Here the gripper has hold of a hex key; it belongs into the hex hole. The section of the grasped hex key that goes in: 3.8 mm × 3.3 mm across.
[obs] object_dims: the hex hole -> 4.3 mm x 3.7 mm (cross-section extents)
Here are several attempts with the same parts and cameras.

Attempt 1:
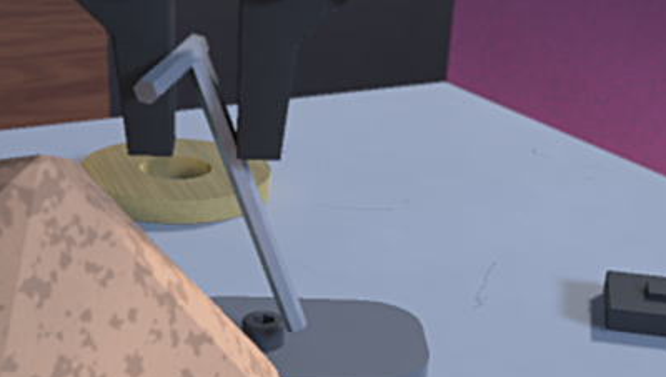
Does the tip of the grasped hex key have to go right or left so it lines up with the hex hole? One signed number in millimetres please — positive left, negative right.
6.1

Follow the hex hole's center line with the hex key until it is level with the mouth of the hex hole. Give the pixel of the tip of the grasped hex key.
x=297, y=334

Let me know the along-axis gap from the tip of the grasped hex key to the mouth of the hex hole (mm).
1.2

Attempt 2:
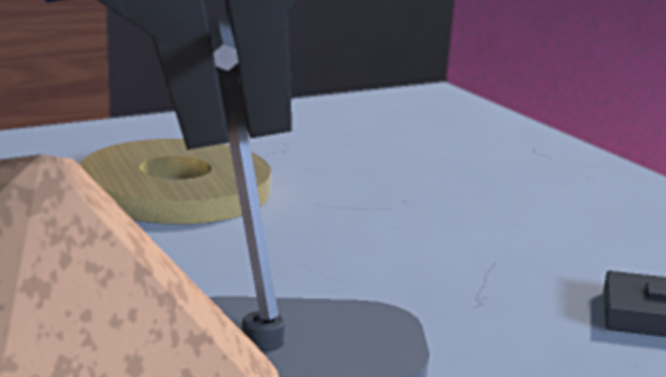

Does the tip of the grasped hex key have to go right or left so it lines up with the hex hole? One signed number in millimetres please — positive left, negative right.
1.0

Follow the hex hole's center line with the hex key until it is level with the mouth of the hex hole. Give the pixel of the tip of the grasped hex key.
x=269, y=318

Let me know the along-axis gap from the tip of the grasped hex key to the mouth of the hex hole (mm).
0.4

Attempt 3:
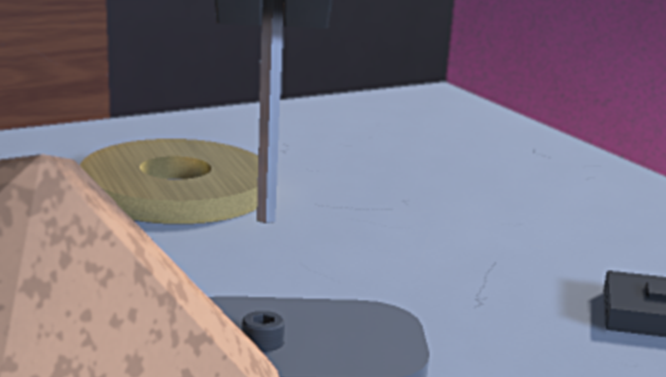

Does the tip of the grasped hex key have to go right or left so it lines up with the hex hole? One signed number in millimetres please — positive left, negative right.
-0.1

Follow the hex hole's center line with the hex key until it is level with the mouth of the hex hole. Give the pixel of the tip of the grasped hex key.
x=262, y=314

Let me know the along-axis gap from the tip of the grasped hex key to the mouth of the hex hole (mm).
18.2

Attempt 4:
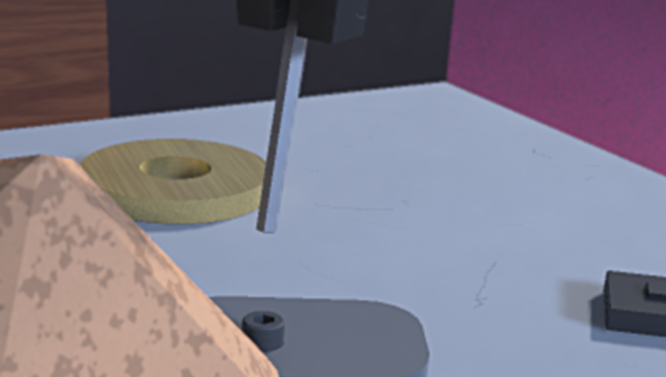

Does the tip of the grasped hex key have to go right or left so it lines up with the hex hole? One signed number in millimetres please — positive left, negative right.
-0.1

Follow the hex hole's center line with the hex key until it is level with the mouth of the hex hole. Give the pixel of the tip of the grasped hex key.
x=263, y=319

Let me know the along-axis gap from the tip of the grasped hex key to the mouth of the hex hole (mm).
17.1

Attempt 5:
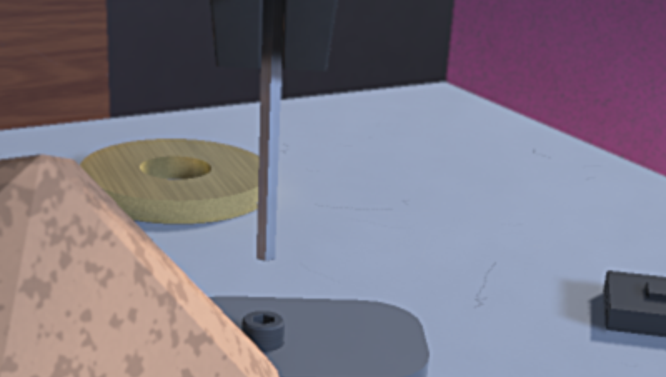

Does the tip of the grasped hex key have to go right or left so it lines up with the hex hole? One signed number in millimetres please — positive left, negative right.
0.0

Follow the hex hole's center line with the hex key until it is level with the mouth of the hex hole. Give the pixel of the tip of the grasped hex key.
x=263, y=319

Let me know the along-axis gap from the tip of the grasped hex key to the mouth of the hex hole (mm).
12.0

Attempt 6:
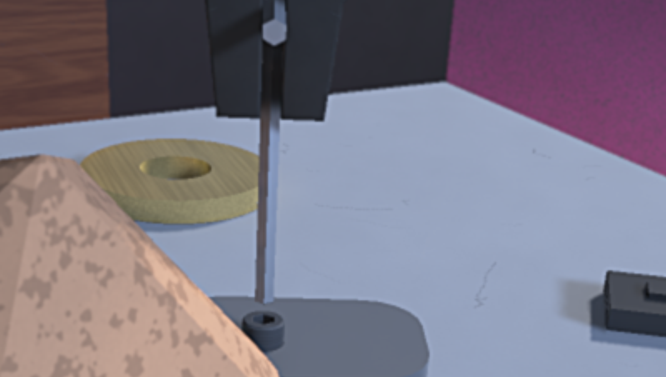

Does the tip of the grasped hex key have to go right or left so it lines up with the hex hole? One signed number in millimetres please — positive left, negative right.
0.0

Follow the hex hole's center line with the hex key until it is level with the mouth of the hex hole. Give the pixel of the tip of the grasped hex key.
x=263, y=319

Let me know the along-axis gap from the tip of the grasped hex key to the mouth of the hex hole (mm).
3.7

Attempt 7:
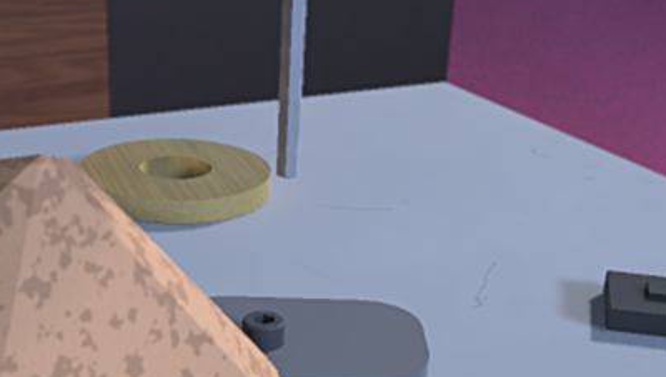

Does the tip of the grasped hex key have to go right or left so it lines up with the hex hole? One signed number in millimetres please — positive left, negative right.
3.1

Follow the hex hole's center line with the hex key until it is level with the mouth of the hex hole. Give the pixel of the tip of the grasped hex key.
x=280, y=334

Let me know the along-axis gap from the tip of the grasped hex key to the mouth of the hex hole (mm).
29.5

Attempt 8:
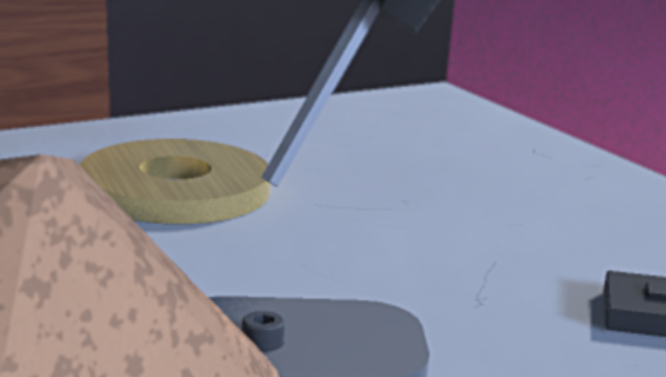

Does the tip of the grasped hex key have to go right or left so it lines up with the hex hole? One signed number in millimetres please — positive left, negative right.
0.2

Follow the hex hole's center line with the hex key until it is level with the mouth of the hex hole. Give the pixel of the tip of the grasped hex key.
x=264, y=306

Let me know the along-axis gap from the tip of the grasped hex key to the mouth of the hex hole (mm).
24.1
